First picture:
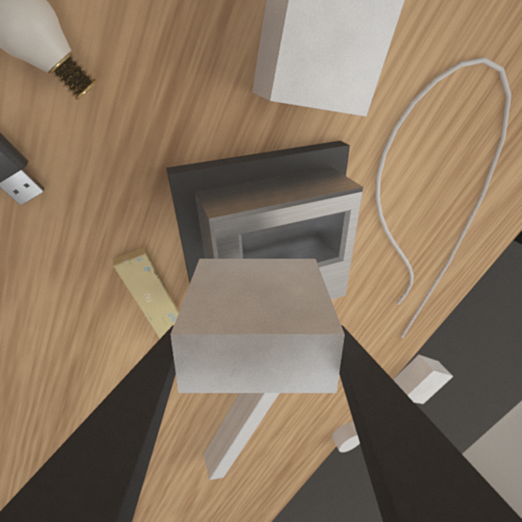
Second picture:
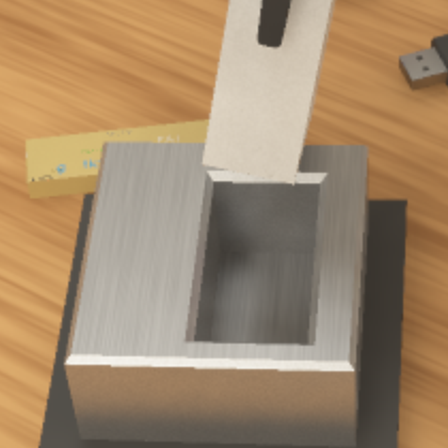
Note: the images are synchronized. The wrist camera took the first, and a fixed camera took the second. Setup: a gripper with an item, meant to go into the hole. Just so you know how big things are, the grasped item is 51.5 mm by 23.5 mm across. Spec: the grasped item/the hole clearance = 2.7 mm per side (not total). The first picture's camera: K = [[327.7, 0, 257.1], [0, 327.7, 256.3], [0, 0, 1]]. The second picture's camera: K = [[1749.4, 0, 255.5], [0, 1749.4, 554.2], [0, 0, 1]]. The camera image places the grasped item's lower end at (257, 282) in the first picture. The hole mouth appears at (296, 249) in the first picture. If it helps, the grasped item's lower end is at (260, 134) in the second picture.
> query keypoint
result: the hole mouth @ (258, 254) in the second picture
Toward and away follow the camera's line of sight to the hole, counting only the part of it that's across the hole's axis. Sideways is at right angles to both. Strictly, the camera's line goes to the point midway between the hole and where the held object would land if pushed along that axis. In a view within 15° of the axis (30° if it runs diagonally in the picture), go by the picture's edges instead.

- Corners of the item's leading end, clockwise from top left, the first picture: (199, 258), (315, 258), (311, 304), (203, 304)
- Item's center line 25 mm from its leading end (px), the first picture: (257, 313)
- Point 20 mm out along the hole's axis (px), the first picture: (315, 271)
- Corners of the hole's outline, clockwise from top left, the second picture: (213, 176), (320, 177), (307, 339), (193, 336)
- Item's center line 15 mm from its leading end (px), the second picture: (270, 80)
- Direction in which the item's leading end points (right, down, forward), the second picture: [-0.17, 0.79, 0.59]
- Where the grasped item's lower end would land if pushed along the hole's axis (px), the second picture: (263, 179)
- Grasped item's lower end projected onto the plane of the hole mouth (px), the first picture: (246, 263)
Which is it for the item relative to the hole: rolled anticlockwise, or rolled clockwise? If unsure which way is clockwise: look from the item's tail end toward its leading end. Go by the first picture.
Clockwise
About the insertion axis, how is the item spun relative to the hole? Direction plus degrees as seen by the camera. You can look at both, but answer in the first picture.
CW 4°
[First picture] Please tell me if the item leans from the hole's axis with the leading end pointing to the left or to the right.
Right
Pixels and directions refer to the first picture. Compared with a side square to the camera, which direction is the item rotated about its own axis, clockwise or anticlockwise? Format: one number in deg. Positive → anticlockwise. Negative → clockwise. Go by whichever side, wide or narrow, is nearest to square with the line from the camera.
0
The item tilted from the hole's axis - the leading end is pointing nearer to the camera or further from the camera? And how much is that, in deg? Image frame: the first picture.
Further, 20°
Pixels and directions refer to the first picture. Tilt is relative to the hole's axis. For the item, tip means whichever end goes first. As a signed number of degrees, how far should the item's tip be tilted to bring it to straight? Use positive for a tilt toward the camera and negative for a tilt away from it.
+20°
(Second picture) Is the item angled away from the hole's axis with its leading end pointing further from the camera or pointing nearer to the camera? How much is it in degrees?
Nearer, 19°
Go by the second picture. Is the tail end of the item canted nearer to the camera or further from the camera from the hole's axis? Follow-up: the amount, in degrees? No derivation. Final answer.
Further, 19°
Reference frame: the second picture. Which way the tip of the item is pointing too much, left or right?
It points too much to the left.
